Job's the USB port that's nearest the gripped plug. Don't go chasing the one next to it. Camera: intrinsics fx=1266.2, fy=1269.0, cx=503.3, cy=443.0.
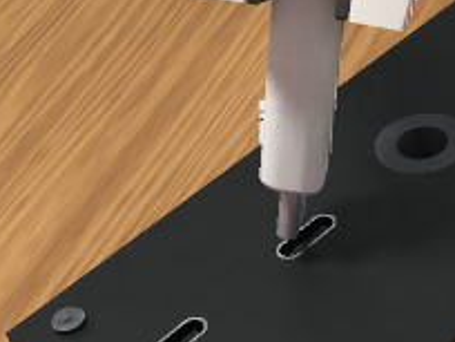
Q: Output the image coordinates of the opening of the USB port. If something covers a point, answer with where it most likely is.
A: [306, 236]
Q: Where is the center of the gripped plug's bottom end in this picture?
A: [290, 224]
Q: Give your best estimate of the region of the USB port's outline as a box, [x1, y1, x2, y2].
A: [279, 216, 333, 256]
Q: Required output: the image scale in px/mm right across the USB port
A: 8.1
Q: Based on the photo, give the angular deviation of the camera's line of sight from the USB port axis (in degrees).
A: 51 deg
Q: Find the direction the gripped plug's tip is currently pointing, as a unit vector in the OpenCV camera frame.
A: [-0.18, 0.77, 0.61]
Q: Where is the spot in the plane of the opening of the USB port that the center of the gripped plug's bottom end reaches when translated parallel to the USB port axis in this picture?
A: [296, 244]
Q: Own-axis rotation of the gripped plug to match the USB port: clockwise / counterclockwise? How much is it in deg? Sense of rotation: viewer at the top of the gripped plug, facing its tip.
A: clockwise, 37 deg
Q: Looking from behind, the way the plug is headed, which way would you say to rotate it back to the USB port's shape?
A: Clockwise.
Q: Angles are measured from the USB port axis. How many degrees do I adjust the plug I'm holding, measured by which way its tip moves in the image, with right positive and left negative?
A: 17°
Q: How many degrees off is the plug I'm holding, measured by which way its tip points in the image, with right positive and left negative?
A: -17°
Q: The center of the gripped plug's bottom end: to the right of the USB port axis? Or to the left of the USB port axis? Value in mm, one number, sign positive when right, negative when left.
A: -1.5
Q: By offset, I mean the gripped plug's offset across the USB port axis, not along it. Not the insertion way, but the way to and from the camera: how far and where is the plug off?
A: 1.0 mm too close to the camera
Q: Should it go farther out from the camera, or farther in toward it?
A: Farther out from the camera, 1.0 mm.
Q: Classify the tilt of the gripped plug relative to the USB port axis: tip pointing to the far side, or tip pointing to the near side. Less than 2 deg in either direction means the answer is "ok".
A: near side
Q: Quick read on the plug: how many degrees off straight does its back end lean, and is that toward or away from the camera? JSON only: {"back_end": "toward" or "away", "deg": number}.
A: {"back_end": "away", "deg": 8}
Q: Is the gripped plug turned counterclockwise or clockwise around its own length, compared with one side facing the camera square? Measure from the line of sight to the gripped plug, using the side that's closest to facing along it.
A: clockwise
